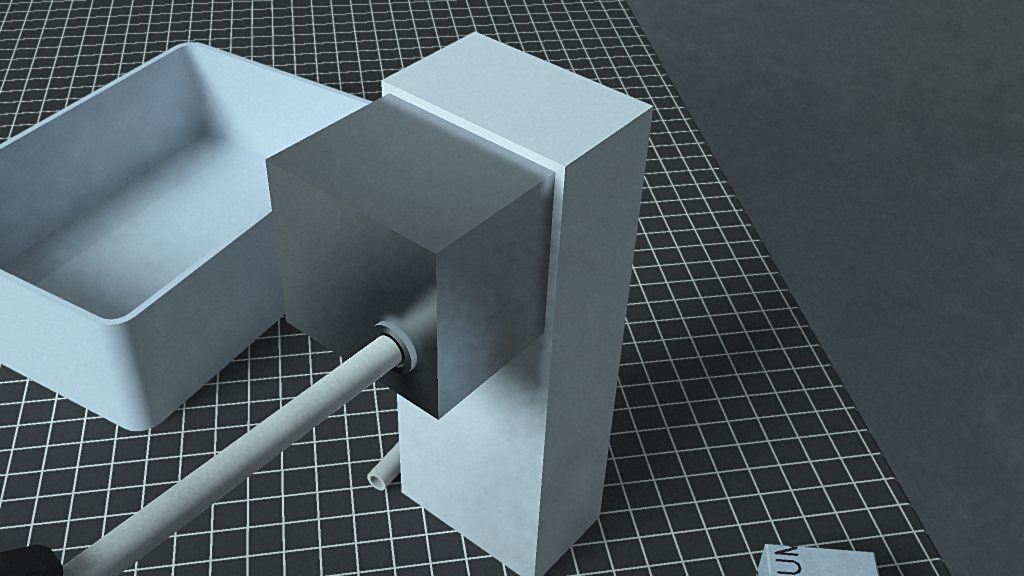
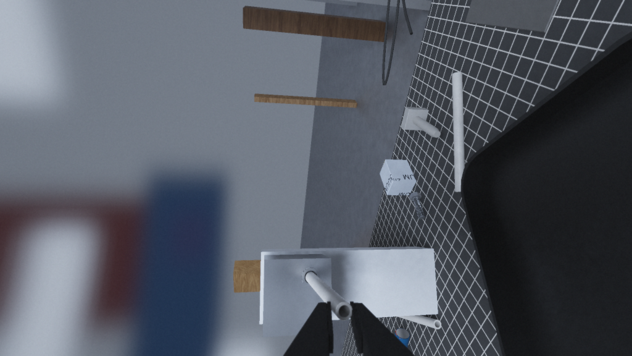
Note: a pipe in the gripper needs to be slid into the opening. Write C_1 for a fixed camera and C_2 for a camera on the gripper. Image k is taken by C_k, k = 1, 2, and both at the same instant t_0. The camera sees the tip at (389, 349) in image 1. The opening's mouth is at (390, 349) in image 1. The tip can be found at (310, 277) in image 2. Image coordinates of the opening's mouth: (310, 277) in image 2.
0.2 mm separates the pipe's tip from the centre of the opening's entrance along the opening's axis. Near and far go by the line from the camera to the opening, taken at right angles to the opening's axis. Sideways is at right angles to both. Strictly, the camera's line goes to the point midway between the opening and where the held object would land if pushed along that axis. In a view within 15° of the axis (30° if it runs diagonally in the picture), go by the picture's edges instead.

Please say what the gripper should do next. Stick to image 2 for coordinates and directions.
It's lined up and straight, so push it straight in.
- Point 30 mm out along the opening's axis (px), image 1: (283, 428)
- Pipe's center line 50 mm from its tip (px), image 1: (200, 489)
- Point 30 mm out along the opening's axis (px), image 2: (318, 285)
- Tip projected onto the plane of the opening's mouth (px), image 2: (310, 277)
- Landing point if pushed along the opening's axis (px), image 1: (390, 349)
